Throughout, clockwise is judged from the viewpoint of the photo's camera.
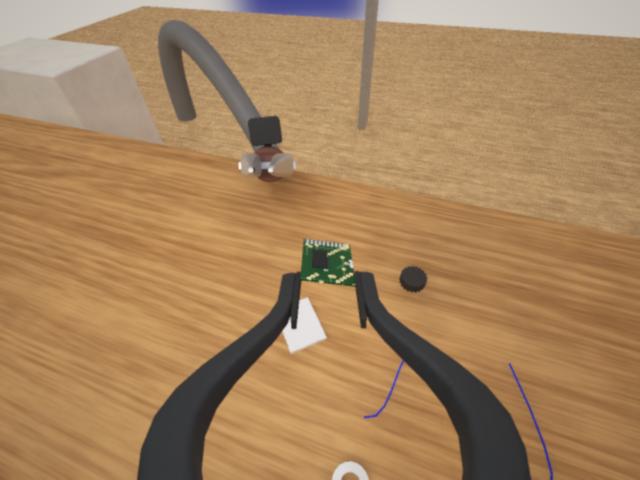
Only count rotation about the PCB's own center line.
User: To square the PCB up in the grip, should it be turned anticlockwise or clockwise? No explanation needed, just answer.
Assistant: Anticlockwise
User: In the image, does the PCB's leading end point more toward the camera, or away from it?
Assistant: Away
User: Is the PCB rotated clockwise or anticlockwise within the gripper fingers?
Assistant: Clockwise
